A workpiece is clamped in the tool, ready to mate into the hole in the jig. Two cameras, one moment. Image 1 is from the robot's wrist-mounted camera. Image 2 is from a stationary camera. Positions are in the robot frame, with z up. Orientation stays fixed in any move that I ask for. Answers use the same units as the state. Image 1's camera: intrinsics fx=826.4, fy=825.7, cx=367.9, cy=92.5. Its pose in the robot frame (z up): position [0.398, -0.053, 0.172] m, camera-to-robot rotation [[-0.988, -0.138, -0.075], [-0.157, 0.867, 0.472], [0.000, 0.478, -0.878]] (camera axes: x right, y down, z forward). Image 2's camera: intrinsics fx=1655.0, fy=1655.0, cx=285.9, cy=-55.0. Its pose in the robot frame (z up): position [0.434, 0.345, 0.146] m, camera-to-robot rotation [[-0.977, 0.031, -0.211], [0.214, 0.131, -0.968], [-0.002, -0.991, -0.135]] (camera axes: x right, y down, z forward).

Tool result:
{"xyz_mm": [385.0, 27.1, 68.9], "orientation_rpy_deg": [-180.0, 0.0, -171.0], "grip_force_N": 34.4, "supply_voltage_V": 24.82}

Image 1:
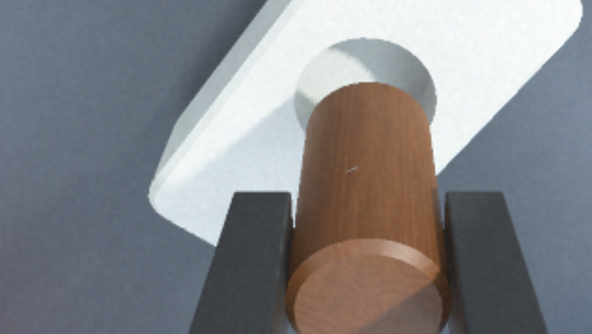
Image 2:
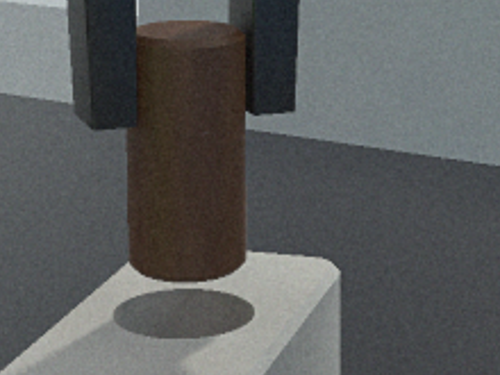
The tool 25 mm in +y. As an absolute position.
[385.0, 52.1, 68.9]
